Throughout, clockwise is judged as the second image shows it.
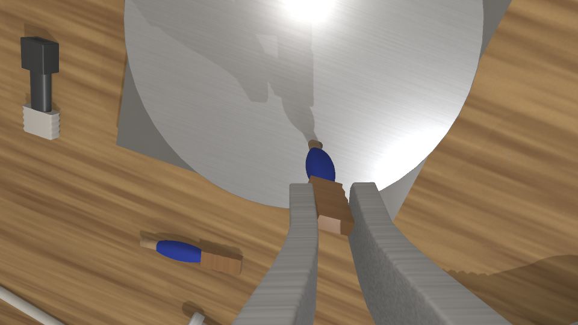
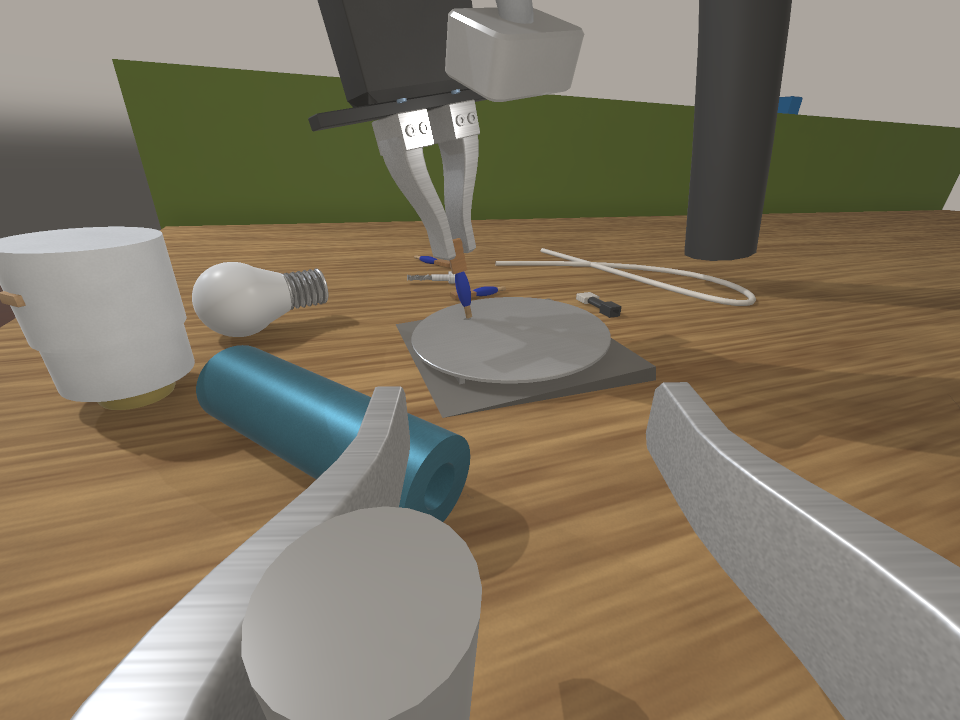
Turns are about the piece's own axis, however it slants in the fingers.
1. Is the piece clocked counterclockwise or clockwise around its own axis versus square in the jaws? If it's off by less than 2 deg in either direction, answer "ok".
Clockwise
